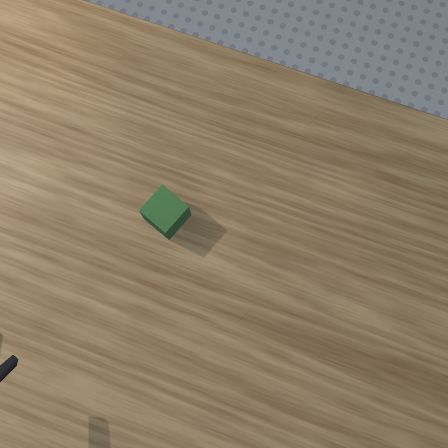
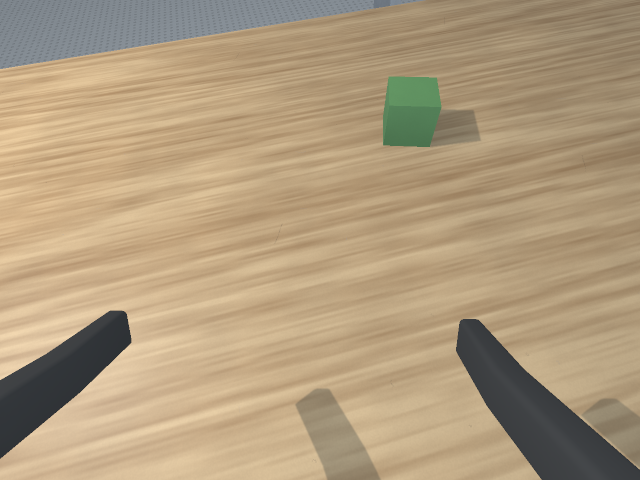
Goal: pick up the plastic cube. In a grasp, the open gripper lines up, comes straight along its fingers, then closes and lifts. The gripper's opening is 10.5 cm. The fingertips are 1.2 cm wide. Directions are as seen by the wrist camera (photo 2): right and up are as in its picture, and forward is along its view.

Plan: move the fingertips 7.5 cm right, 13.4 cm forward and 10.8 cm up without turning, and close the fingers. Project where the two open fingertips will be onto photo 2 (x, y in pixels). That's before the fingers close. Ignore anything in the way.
(337, 129) and (487, 129)

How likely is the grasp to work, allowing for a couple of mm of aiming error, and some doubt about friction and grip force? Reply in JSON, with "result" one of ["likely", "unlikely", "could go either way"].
{"result": "likely"}

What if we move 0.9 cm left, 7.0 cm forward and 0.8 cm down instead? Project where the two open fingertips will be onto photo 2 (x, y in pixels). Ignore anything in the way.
(185, 308) and (384, 312)

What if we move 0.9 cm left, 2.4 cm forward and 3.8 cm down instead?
(141, 408) and (409, 418)

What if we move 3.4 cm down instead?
(129, 433) and (457, 447)

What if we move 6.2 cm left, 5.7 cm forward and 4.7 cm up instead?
(67, 202) and (279, 204)
